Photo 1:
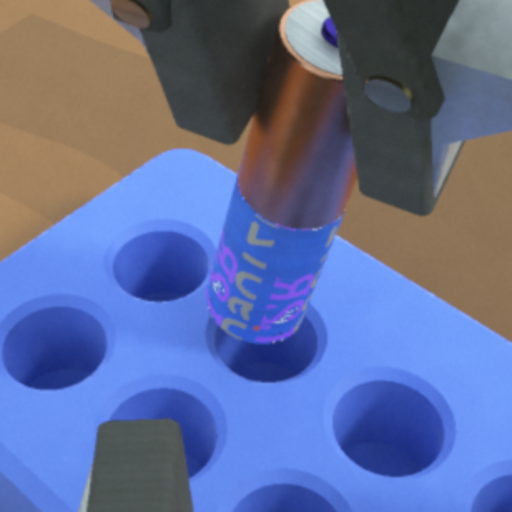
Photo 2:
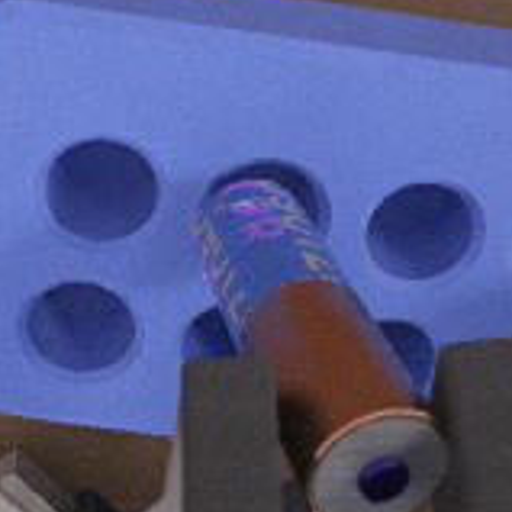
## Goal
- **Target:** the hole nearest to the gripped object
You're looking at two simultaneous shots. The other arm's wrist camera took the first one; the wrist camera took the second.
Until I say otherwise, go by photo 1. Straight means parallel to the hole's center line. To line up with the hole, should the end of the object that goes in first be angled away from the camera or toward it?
toward
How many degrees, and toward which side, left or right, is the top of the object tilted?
10 degrees, right
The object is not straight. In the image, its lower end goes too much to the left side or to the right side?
left
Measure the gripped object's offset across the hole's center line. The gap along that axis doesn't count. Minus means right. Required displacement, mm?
-1.8 mm
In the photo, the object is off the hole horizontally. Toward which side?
The left side
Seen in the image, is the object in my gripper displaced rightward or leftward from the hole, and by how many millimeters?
Leftward, 1.8 mm
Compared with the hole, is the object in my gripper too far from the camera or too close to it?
It's too far from the camera.
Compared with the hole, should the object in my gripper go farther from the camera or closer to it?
It should go closer to the camera.
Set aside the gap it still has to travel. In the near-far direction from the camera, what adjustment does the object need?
Move it nearer the camera.
